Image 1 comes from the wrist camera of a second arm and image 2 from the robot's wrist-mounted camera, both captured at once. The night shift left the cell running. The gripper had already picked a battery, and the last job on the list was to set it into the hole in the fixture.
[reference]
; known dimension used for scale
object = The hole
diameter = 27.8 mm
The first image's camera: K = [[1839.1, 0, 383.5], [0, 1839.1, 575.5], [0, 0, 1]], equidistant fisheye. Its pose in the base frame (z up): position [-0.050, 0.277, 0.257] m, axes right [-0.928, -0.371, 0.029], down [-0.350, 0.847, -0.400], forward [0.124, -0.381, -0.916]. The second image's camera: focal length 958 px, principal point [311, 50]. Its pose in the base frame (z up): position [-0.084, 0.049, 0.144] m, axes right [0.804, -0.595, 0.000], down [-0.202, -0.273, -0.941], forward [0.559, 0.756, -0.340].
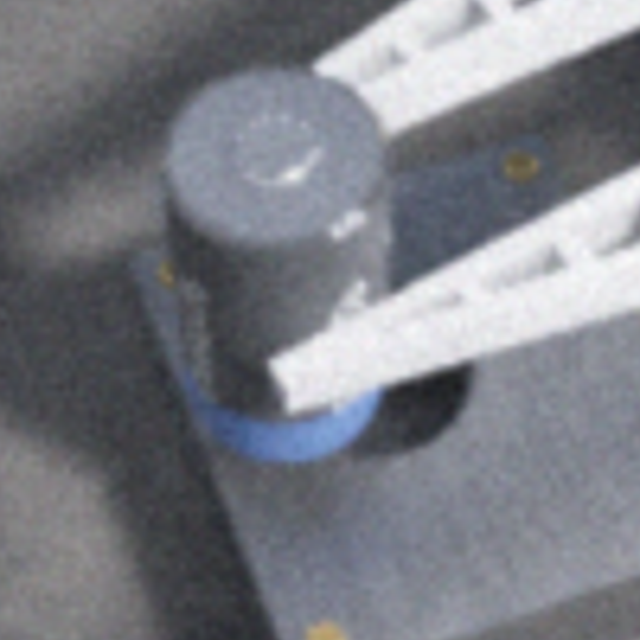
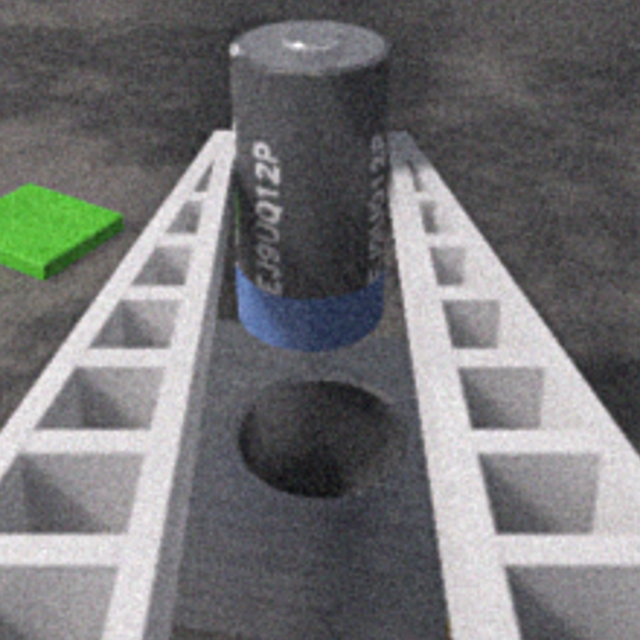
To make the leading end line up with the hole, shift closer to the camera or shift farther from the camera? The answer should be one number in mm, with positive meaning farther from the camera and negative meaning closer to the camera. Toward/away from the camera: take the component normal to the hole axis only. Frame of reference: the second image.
-15.5

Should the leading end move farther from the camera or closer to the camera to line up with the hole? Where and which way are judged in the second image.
closer
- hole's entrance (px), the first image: [373, 366]
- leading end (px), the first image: [284, 377]
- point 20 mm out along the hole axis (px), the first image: [377, 291]
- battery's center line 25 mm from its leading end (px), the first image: [280, 275]
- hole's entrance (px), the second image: [321, 430]
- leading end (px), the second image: [311, 307]
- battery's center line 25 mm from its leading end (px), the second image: [311, 182]
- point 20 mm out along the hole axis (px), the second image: [321, 330]
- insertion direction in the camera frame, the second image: [0.00, 0.94, 0.34]
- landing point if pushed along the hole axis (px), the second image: [311, 370]
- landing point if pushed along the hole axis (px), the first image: [286, 425]

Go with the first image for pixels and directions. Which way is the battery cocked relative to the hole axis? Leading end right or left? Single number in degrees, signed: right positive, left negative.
0

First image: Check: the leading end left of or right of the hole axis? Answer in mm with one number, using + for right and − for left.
-12.4

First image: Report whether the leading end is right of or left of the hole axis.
left
